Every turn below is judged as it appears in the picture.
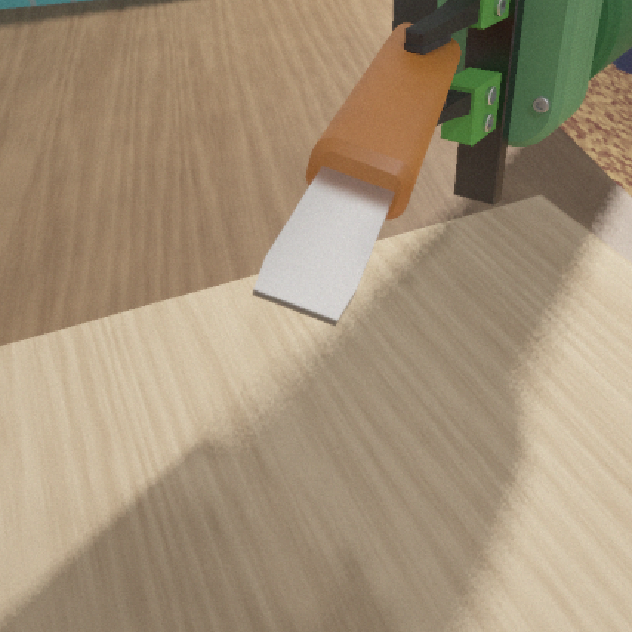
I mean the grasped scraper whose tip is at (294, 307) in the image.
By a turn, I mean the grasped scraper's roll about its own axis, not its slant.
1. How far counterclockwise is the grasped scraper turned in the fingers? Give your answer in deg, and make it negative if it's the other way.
-17

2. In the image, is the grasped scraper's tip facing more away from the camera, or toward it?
toward
